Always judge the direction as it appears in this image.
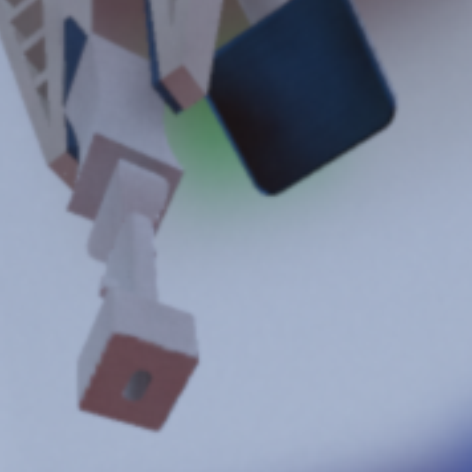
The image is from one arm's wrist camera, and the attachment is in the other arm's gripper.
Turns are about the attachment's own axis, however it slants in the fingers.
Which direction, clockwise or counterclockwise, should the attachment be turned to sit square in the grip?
clockwise

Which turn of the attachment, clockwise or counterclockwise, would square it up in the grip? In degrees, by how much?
clockwise, 28 deg
